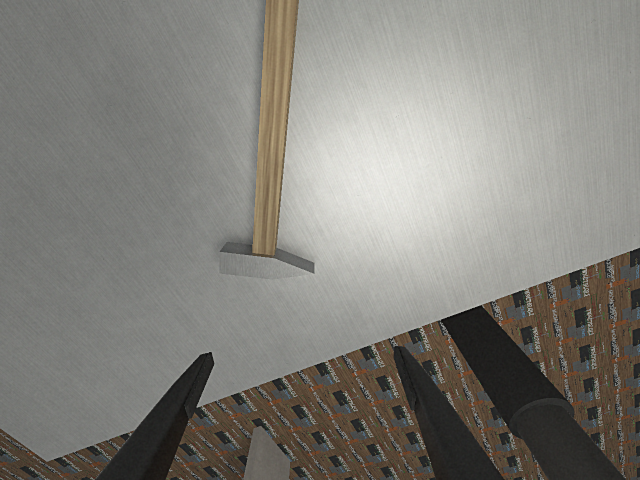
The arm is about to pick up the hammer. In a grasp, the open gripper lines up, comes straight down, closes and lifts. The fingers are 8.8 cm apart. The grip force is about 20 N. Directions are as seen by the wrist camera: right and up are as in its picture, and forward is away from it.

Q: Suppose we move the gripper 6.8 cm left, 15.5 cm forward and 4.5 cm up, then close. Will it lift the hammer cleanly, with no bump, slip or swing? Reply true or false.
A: true

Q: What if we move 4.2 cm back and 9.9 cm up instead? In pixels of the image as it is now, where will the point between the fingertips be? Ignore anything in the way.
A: (296, 113)

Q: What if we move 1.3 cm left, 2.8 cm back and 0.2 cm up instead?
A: (264, 377)

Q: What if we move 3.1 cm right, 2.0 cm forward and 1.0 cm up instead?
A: (360, 322)

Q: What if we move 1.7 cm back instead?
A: (301, 371)

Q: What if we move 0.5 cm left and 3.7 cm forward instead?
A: (299, 330)

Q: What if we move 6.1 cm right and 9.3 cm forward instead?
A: (384, 308)

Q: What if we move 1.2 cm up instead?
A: (303, 328)
